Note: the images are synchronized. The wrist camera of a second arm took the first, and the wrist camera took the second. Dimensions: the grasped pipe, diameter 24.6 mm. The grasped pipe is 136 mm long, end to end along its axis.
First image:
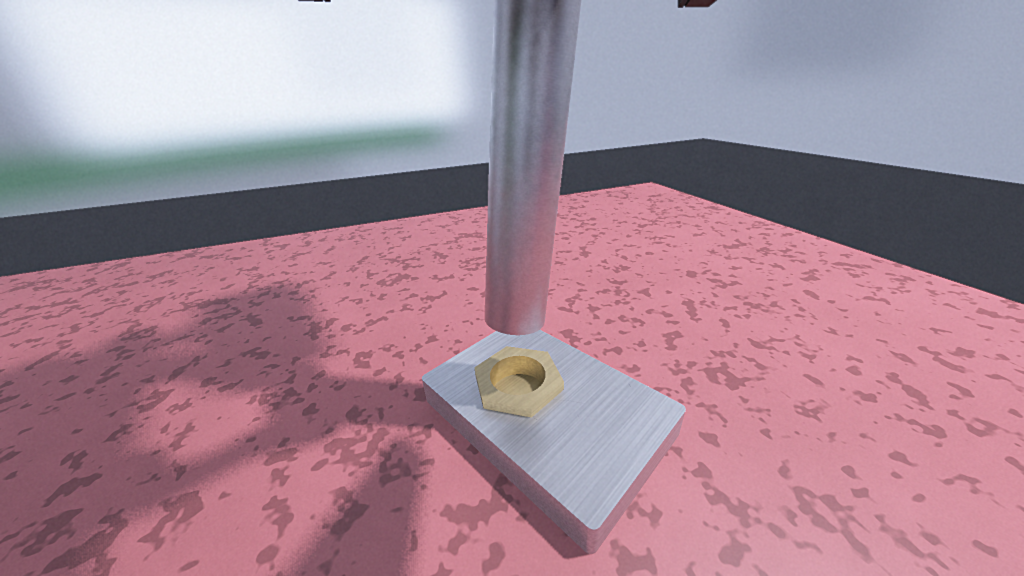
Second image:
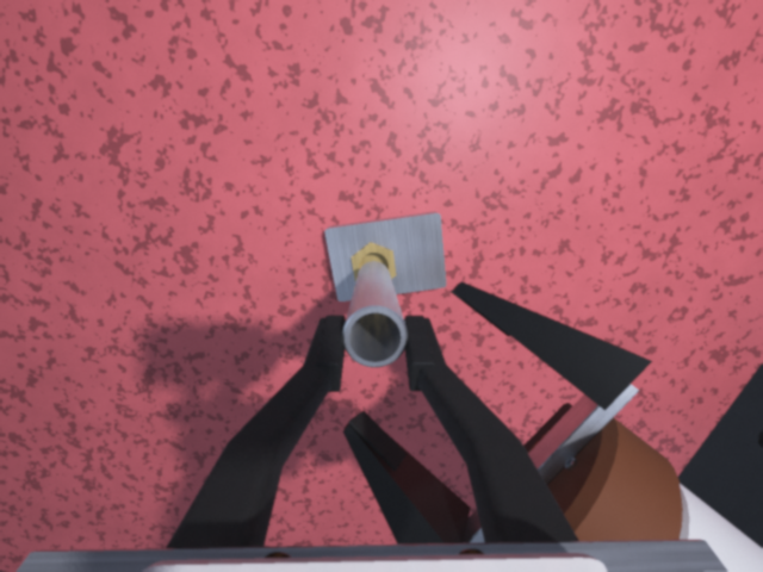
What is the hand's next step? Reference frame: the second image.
Tilt the grasped pipe's tail end 7° further from the camera, pivoting on its tip. Then slide it straight in.
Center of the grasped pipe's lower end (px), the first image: (514, 318)
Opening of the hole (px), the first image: (517, 374)
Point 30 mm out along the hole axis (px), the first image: (514, 318)
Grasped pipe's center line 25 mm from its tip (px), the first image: (518, 261)
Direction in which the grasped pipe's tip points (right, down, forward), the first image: [-0.06, 0.90, 0.43]
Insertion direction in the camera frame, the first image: [0.05, 0.87, 0.49]
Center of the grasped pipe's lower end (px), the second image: (373, 277)
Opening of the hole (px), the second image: (373, 266)
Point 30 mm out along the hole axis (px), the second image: (373, 277)
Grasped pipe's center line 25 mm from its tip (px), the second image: (374, 283)
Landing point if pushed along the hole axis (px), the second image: (373, 266)
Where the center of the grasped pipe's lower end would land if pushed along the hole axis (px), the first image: (517, 374)
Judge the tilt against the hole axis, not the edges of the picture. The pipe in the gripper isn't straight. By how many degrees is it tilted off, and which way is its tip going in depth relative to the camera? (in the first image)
4°, tip toward the camera
